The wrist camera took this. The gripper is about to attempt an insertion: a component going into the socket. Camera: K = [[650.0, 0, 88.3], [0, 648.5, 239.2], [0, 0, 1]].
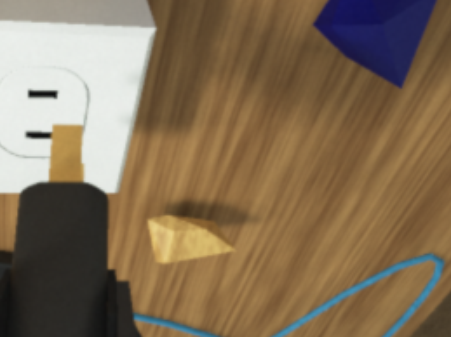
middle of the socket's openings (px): (41, 115)
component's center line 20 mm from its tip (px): (65, 222)
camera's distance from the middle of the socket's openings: 16.3 cm
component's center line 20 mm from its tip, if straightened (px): (79, 213)
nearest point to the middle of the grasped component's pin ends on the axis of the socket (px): (47, 173)
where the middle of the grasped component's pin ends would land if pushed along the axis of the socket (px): (60, 88)
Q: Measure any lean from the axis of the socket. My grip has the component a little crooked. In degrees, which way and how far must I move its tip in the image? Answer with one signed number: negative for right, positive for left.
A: 9°
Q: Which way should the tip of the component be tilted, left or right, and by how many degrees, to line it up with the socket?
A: Left, 9 degrees
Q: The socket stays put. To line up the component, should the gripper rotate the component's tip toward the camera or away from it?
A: Rotate the tip 7° away from the camera.
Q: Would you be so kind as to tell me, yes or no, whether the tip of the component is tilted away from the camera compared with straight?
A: No
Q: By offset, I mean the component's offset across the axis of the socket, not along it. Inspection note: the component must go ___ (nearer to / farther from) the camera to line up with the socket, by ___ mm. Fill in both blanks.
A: Farther from, 7.4 mm
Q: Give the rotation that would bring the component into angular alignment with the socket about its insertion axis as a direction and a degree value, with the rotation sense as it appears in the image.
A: clockwise 9 deg
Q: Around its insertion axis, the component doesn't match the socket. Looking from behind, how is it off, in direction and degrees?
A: Counter-clockwise by 9°
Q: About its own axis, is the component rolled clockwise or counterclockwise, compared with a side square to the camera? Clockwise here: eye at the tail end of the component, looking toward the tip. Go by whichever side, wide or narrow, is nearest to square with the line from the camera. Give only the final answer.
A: counterclockwise
